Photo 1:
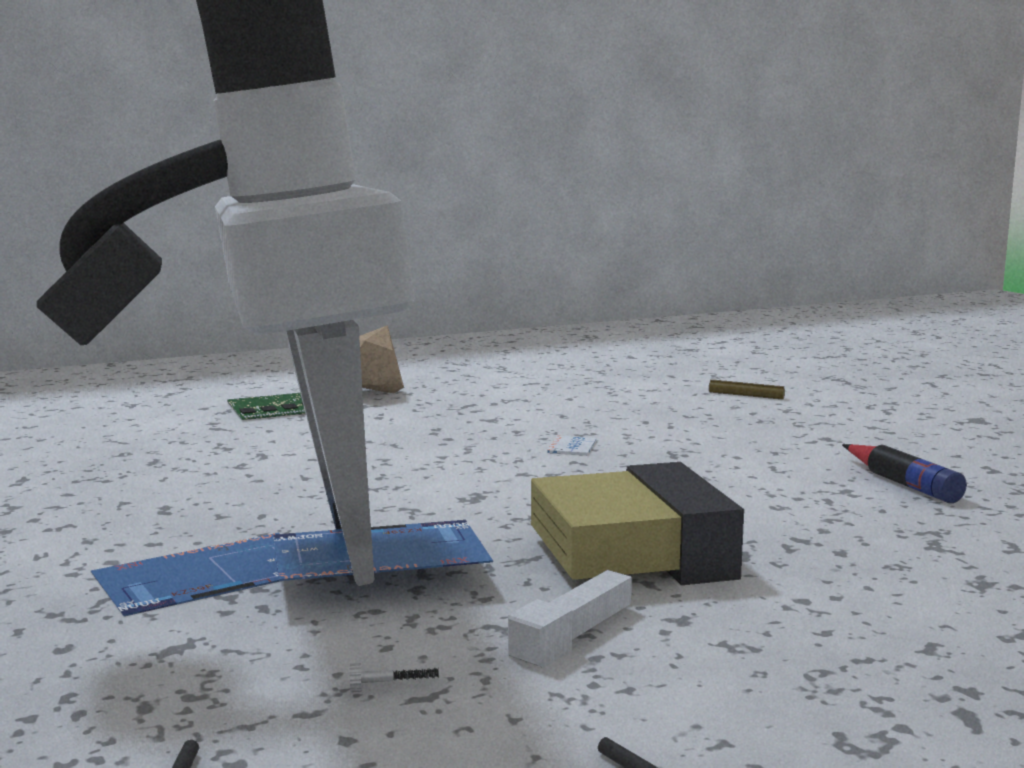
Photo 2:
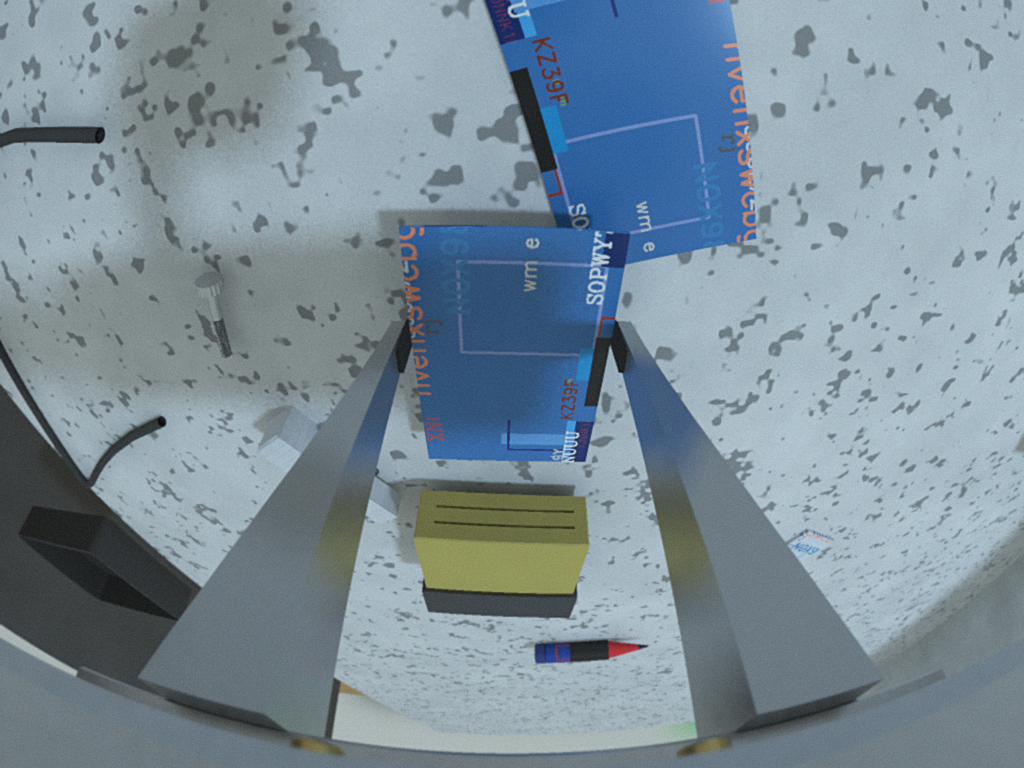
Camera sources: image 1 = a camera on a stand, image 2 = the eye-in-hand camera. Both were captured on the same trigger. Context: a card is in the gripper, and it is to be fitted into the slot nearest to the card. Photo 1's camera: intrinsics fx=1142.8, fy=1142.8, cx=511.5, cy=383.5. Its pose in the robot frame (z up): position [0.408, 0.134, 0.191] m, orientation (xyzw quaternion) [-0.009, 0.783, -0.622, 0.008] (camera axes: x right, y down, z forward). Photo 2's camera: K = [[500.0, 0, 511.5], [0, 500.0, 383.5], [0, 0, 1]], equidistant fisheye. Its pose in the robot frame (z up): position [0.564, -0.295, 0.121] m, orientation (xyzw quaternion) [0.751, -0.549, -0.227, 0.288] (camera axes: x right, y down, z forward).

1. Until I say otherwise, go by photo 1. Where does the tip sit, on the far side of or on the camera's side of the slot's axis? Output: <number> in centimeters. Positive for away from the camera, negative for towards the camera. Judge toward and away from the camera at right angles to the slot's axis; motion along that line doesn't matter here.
0.00
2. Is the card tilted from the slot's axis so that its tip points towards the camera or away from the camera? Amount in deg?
0.6° away
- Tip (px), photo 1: (479, 539)
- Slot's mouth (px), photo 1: (549, 533)
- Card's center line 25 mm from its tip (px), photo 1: (421, 544)
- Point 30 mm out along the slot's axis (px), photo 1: (482, 539)
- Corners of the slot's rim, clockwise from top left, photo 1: (534, 512), (566, 553), (566, 556), (534, 515)
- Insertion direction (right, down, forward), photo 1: [0.97, -0.05, 0.23]
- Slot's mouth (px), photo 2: (505, 509)
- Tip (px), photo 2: (507, 460)
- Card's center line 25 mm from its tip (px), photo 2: (508, 410)
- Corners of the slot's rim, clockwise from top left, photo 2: (439, 504), (571, 510), (571, 512), (438, 507)
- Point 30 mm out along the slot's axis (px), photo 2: (507, 463)
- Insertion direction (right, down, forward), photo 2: [-0.03, 0.73, 0.68]
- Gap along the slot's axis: 3.14 cm
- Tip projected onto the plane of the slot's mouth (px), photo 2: (505, 509)
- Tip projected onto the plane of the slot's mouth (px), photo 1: (549, 533)
